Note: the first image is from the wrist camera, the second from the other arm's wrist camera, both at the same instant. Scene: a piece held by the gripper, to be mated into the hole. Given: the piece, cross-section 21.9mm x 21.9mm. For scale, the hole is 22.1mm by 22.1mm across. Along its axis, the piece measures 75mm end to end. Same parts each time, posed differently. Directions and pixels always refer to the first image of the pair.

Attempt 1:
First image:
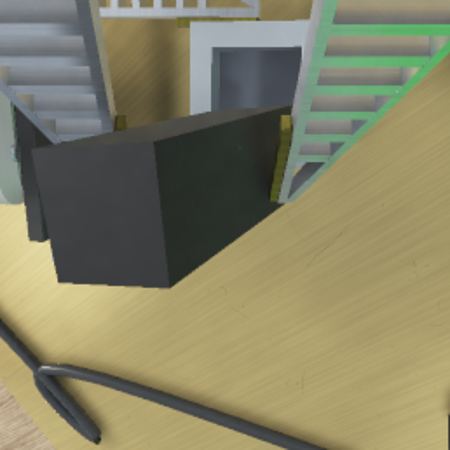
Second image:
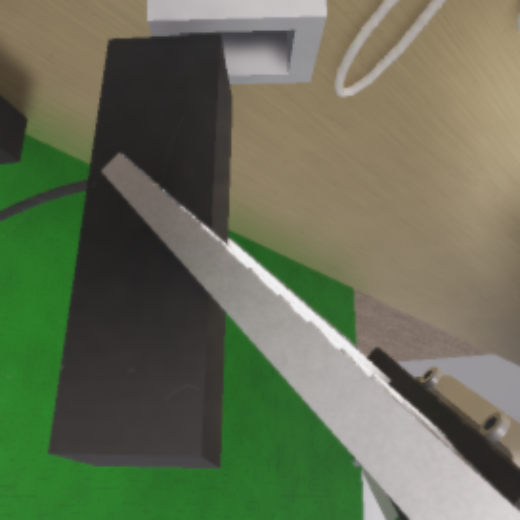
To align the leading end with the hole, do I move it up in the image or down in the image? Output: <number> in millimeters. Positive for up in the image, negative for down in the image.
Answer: 13
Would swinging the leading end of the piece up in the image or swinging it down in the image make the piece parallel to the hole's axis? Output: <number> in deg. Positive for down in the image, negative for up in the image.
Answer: 2
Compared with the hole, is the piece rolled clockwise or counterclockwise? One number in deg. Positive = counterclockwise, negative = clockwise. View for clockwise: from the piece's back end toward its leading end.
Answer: 5

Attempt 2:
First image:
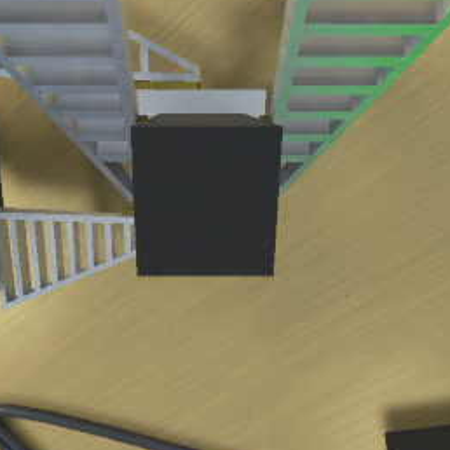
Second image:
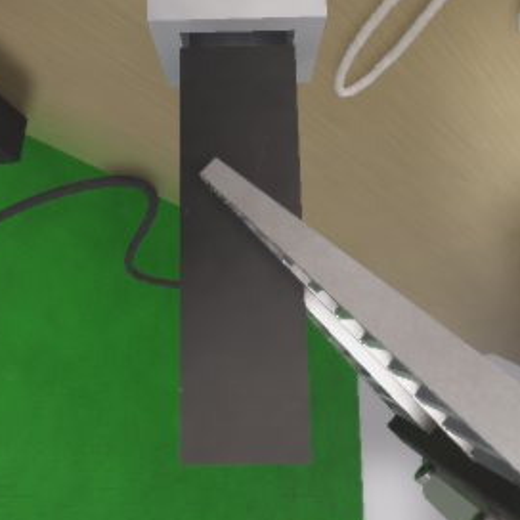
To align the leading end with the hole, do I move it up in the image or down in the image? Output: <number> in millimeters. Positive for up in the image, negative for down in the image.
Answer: 0
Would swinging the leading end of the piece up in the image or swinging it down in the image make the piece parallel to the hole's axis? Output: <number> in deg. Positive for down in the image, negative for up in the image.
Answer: 0
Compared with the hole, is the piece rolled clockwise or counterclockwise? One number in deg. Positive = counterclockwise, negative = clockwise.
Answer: 0

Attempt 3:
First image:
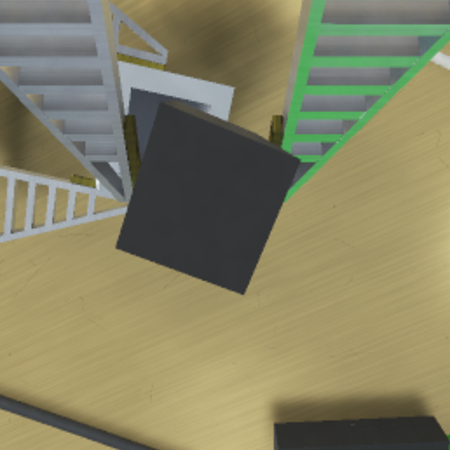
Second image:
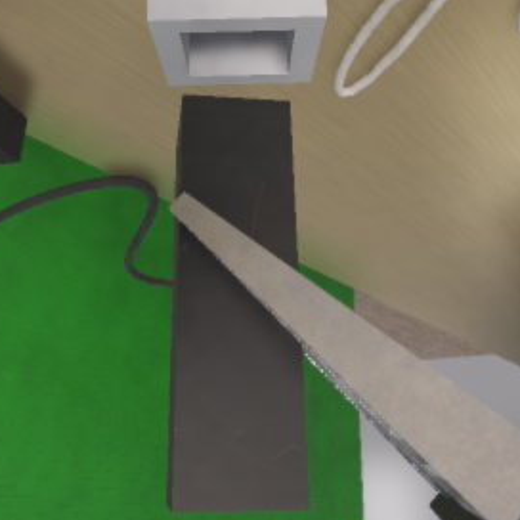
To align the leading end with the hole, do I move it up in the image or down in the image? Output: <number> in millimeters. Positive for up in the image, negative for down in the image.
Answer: 4
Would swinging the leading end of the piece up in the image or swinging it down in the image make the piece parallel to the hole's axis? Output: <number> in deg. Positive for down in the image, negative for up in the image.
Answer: -2
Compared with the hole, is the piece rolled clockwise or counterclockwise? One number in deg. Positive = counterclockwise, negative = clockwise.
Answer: -9

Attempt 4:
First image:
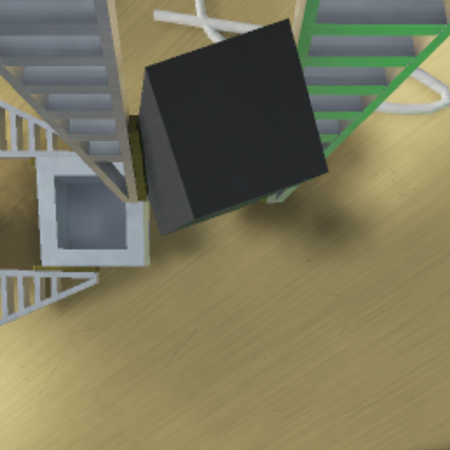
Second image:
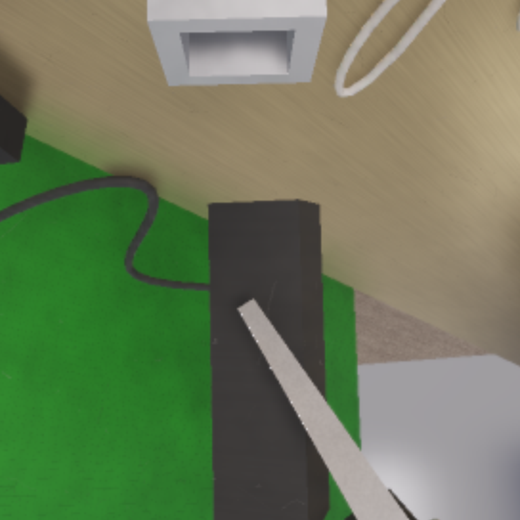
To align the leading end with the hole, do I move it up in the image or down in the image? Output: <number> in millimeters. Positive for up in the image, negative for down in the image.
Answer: -6
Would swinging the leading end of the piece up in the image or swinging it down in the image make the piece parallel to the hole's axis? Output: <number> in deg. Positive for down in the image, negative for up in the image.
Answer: 0
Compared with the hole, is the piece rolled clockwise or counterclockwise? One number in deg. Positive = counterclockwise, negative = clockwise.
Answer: 19

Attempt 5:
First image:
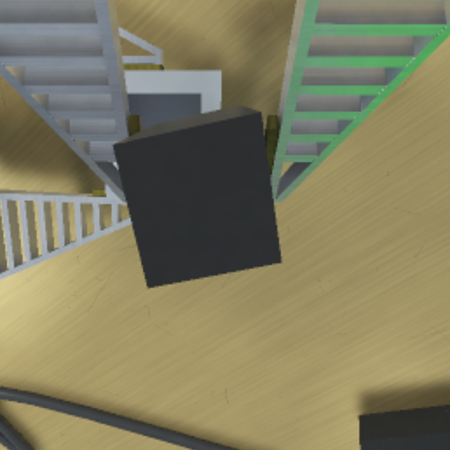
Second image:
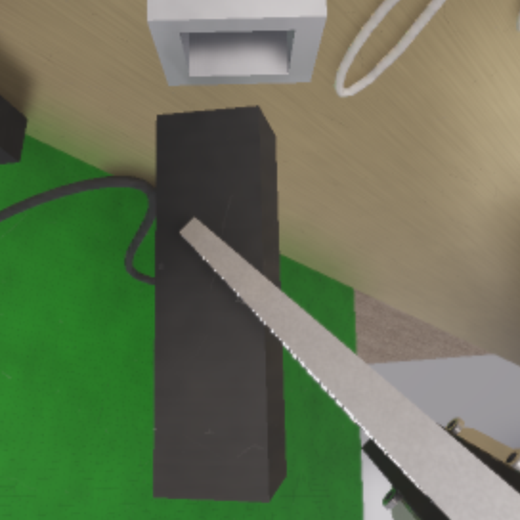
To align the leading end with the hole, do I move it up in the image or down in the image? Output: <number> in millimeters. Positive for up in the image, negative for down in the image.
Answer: 5
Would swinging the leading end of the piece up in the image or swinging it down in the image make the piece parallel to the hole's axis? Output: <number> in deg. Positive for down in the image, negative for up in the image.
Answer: 0
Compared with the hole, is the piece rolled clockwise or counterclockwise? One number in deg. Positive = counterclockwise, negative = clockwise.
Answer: 12
